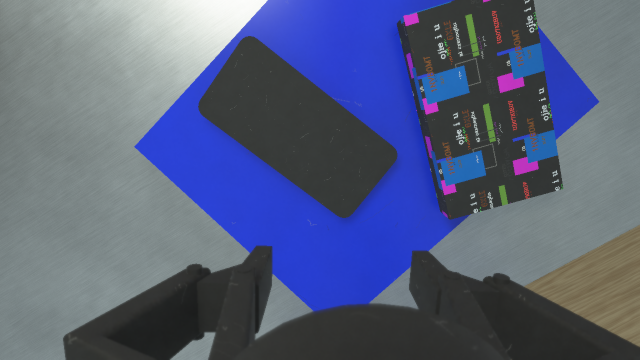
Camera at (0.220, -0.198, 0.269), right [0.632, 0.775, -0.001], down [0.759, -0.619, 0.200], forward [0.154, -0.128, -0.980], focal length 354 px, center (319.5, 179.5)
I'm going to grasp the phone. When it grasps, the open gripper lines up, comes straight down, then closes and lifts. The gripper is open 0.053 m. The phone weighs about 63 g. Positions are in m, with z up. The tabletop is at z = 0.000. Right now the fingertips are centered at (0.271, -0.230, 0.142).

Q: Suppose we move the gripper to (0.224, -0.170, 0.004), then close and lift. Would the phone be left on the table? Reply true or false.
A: true

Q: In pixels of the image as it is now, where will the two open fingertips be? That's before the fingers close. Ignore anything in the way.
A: (317, 86) and (391, 89)

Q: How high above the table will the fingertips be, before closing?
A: 0.004 m
